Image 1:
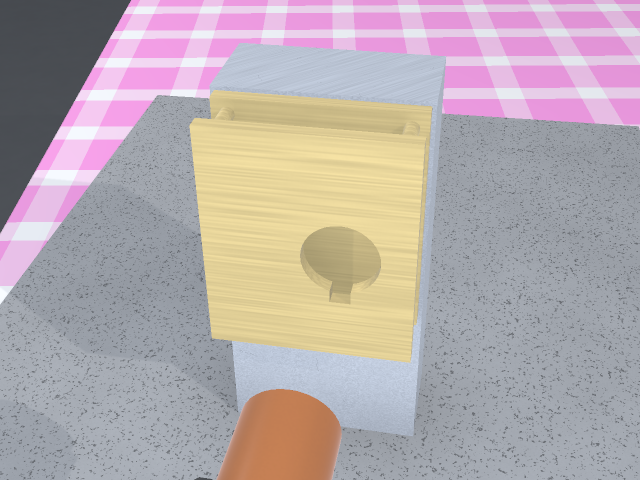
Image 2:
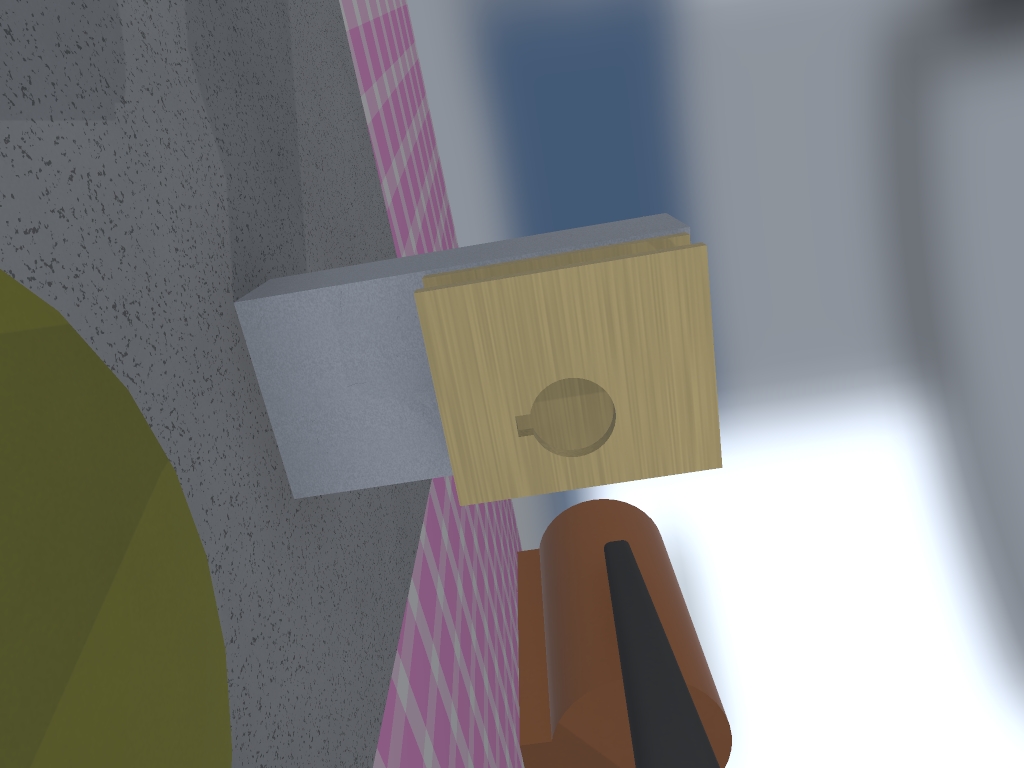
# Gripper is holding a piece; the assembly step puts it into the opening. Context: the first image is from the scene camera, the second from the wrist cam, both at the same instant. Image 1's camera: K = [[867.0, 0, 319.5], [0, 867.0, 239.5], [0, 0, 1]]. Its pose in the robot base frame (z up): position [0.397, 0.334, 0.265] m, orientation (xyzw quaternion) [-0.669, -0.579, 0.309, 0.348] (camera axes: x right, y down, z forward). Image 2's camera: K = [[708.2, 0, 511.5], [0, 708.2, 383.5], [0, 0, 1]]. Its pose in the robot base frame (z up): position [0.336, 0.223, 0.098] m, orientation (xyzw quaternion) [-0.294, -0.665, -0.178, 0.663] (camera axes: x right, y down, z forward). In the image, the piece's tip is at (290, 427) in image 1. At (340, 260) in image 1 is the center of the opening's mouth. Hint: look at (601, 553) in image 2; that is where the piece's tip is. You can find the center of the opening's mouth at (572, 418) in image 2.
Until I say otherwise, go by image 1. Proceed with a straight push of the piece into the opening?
Yes. It's lined up and straight, so slide it straight in.
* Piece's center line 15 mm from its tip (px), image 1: (277, 473)
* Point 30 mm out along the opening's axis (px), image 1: (322, 320)
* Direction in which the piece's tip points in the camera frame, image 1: [0.19, -0.56, 0.81]
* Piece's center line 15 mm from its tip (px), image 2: (610, 599)
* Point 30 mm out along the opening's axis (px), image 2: (582, 462)
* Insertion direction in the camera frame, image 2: [0.00, -0.34, 0.94]
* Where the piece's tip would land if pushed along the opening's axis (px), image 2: (572, 418)
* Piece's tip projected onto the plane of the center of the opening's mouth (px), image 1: (340, 260)
